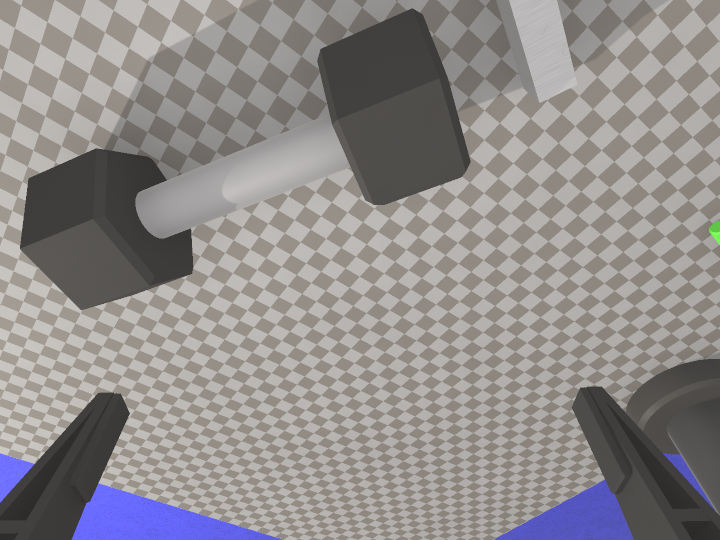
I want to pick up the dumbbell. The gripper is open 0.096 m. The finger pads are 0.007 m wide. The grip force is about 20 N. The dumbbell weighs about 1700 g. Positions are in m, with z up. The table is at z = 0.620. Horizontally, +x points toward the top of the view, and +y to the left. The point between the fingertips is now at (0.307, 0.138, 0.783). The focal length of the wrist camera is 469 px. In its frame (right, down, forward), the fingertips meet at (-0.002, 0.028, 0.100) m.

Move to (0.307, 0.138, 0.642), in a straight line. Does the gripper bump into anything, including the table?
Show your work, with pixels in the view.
Path of the gripper's tip: (352, 399) to (350, 148)
Height above the table: 0.163 m to 0.022 m
After 0.115 m, a finger hits the dumbbell at (468, 166).
Answer: Yes.
